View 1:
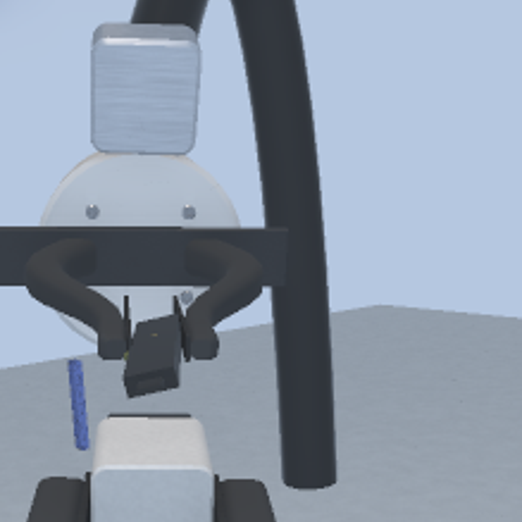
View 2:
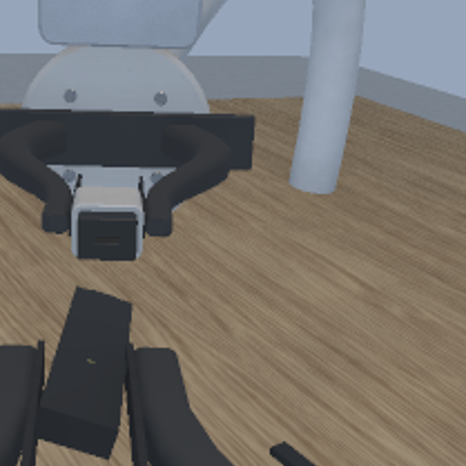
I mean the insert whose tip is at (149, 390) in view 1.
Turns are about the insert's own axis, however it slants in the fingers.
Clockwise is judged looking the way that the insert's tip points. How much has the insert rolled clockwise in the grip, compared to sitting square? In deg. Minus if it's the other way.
15
